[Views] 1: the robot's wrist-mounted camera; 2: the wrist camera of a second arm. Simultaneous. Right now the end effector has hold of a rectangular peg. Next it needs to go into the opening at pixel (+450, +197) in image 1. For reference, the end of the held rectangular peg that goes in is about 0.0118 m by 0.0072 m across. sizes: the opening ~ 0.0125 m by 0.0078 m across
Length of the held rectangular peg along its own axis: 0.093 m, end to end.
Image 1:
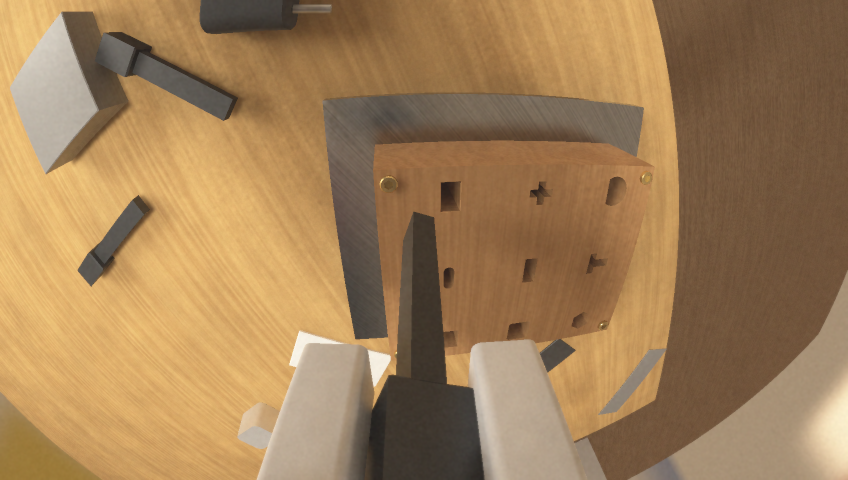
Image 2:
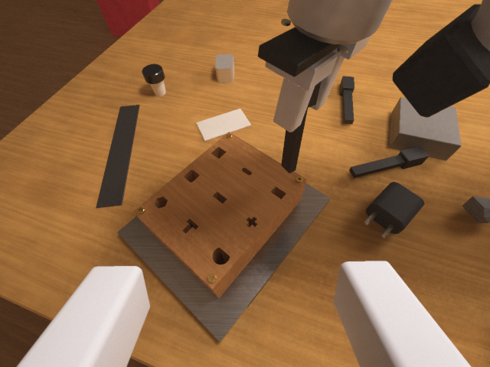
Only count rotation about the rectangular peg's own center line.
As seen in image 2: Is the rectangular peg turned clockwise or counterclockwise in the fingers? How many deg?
clockwise, 19 deg
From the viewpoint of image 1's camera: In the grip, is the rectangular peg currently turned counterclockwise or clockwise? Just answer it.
clockwise
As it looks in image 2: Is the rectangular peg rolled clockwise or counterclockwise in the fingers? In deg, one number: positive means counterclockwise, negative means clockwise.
-19
